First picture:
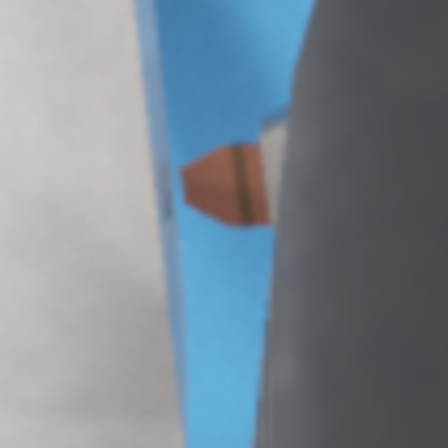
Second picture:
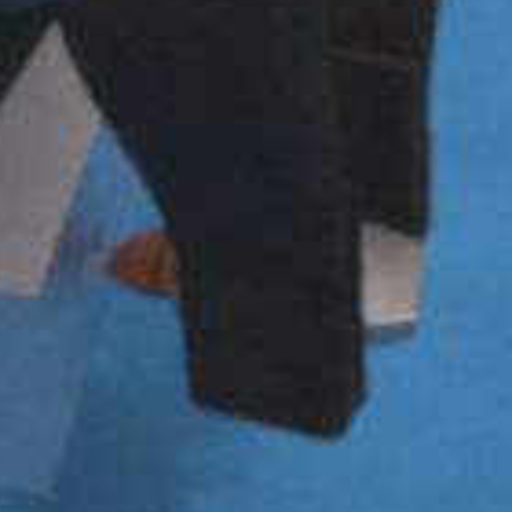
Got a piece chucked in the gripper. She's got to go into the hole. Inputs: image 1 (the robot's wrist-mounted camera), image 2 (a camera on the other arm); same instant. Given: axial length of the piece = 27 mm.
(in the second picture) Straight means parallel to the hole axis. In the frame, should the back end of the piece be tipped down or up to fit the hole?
down

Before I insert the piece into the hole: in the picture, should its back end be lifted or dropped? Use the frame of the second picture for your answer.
Dropped

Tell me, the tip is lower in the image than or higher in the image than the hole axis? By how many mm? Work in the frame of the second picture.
Lower, 0.1 mm

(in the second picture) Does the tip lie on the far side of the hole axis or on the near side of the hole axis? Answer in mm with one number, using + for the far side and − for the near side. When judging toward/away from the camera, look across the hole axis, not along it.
1.5

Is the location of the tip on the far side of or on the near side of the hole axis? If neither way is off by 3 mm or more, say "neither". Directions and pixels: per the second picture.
neither

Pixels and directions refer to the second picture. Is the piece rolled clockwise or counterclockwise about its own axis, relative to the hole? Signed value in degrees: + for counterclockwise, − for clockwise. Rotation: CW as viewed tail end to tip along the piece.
0
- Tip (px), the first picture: x=182, y=183
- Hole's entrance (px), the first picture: x=167, y=203
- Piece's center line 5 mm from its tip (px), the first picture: x=247, y=177
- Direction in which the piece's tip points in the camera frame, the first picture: [-1.00, 0.09, 0.03]
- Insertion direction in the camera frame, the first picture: [-1.00, 0.08, -0.04]
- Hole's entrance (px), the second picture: x=92, y=259
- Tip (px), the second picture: x=108, y=263
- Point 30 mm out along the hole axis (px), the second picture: x=436, y=314
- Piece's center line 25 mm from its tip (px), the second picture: x=394, y=287
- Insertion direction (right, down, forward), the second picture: [-0.96, -0.11, 0.25]
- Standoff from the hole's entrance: 1.2 mm
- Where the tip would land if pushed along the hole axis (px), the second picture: x=95, y=261
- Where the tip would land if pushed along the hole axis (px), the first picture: x=166, y=184

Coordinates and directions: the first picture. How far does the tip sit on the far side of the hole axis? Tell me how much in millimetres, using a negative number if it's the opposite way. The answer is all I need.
0.5

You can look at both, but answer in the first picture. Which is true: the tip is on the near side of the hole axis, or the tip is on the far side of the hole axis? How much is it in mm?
Far side, 0.5 mm

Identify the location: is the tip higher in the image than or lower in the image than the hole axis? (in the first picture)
Higher

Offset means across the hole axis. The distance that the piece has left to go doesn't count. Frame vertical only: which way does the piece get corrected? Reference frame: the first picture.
Toward the bottom
